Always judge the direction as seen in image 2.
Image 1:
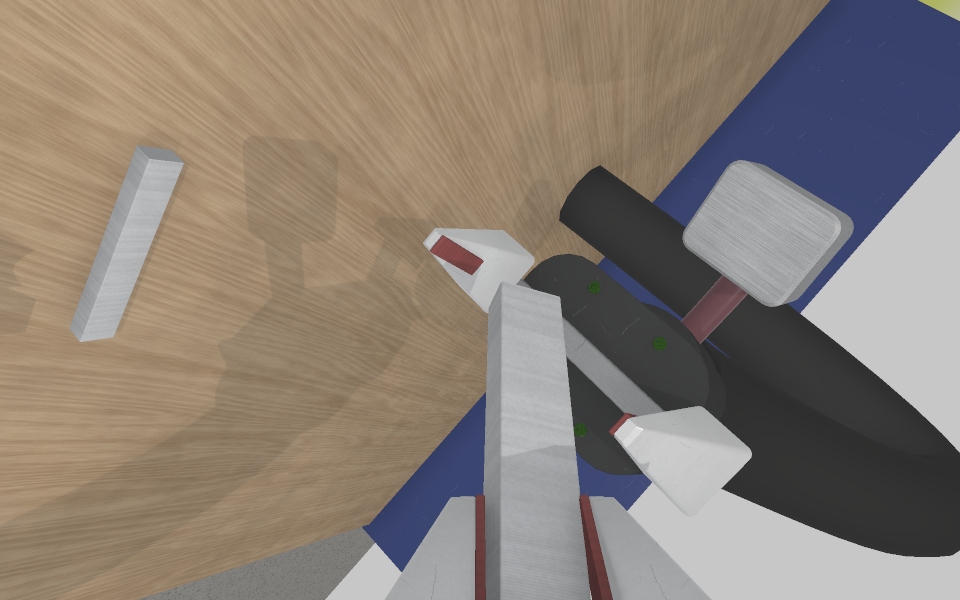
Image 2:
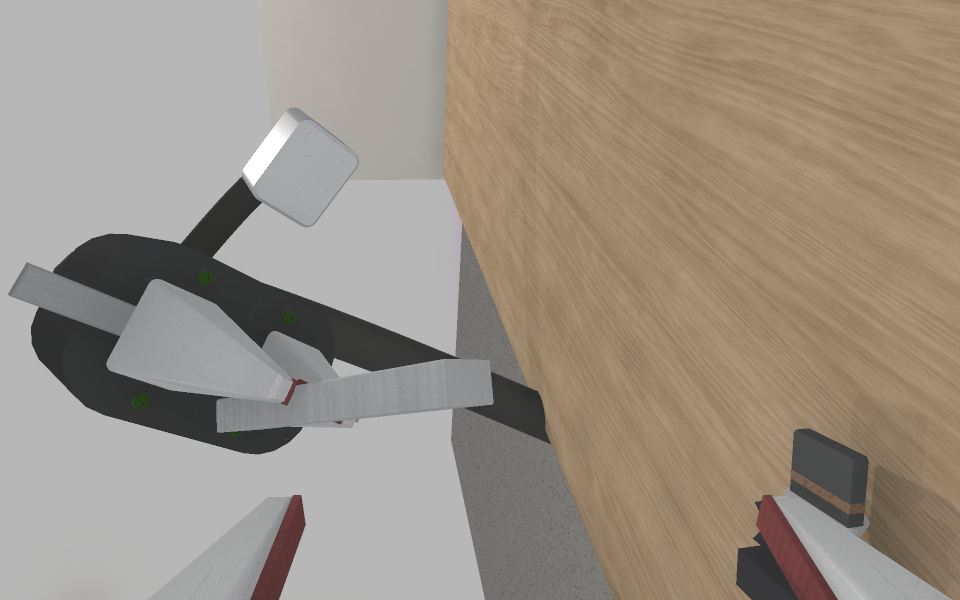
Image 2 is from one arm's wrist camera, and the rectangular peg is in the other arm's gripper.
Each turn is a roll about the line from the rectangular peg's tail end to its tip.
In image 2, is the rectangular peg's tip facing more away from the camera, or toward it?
Toward
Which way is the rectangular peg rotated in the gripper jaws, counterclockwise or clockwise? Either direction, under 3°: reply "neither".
Counterclockwise
